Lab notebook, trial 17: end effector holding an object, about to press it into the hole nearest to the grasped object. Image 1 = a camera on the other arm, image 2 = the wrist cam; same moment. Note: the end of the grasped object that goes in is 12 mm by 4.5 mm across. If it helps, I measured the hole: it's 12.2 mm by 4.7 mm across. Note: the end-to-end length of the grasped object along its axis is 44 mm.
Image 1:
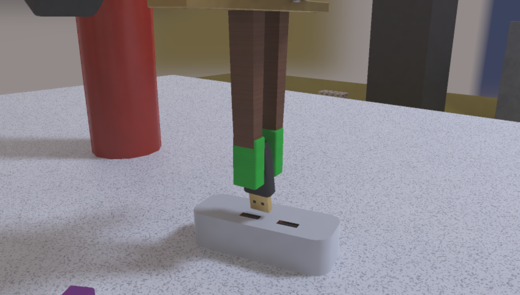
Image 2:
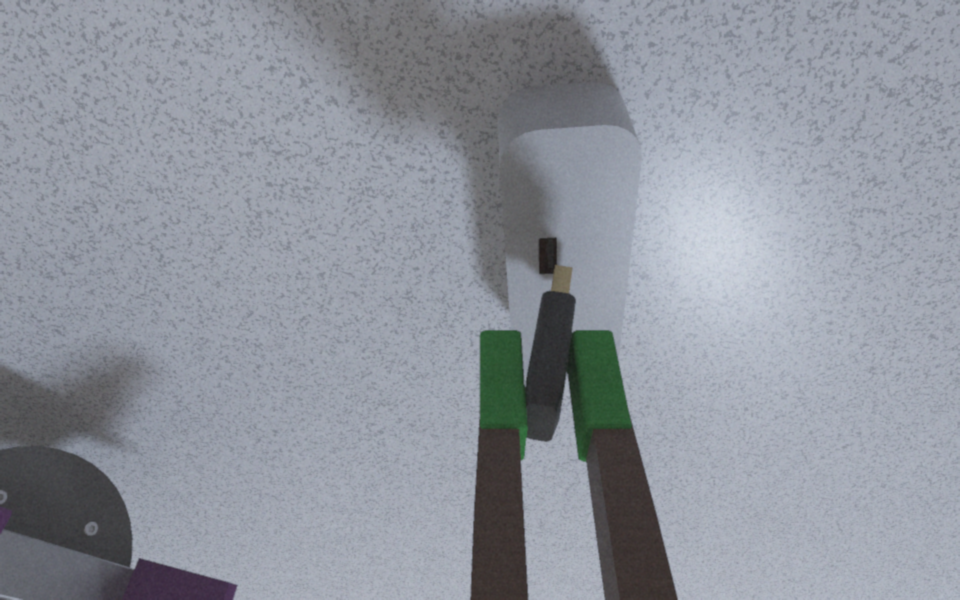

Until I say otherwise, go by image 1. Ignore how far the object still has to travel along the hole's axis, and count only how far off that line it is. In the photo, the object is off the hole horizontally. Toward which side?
The right side
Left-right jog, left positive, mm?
6 mm
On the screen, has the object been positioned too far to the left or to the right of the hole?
It has been positioned too far to the right.
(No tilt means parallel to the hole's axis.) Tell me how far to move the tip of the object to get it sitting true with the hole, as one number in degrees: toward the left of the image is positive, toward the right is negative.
5°
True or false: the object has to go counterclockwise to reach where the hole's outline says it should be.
True.
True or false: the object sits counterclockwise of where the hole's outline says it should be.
False.
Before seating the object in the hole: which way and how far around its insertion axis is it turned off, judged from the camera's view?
clockwise 5°
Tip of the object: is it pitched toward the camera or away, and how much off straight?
Away, 10°
